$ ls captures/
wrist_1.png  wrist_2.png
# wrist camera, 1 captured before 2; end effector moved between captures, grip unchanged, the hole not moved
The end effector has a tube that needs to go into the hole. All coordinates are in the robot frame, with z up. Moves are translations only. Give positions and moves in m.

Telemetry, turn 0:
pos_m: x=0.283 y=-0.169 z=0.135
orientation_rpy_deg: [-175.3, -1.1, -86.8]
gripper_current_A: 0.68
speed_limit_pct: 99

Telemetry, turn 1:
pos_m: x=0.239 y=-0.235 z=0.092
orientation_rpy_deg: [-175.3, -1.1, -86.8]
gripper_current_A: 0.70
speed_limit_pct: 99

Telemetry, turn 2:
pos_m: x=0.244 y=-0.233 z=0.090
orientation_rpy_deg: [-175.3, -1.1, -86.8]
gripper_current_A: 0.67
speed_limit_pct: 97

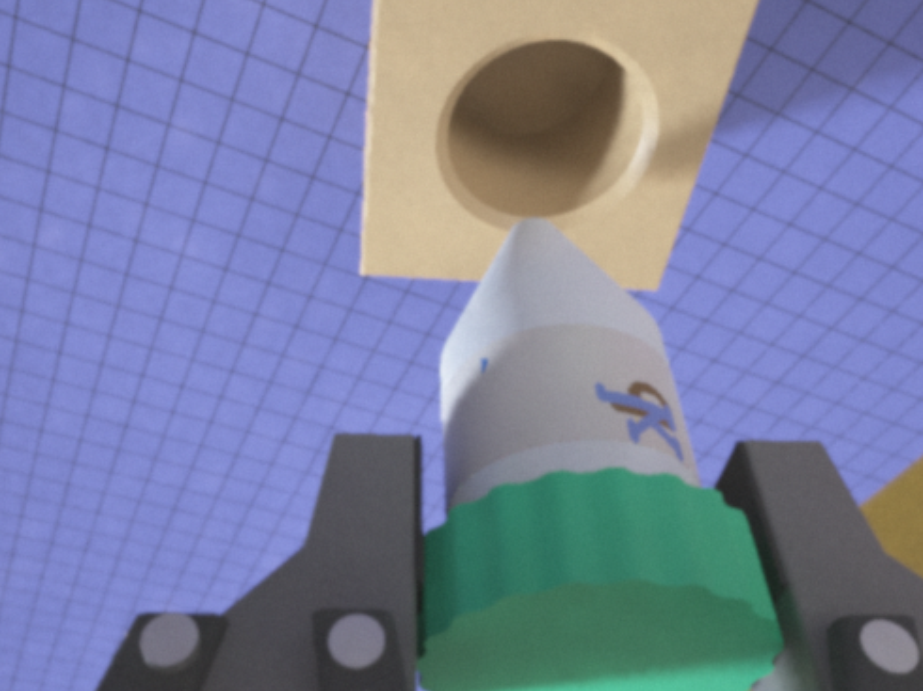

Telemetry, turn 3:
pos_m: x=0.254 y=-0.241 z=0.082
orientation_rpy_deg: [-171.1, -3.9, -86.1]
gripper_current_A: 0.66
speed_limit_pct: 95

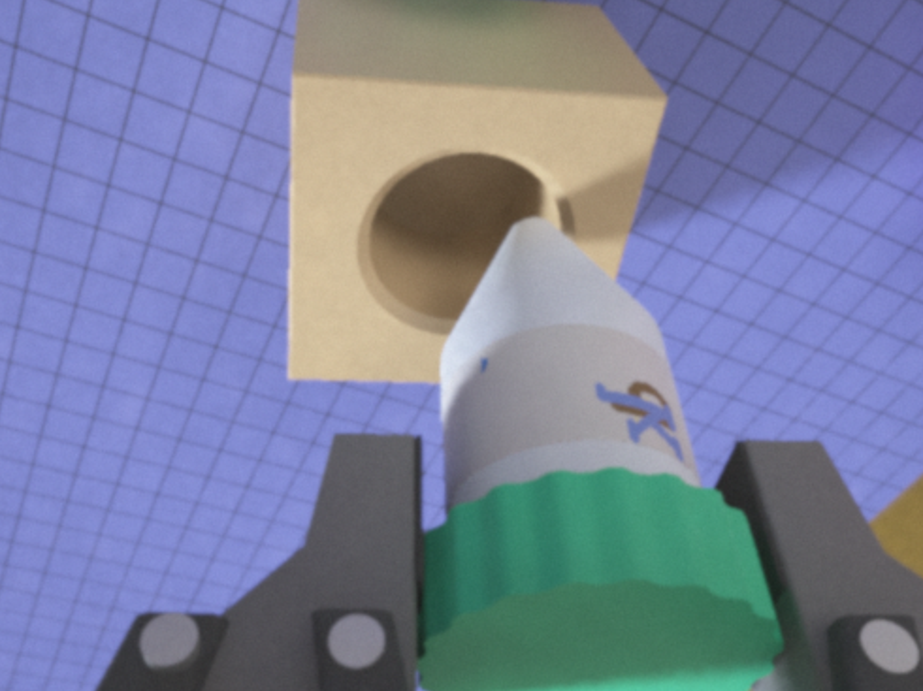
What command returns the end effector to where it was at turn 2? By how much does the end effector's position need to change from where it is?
x=-0.010 y=0.008 z=0.008
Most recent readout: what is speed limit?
95%
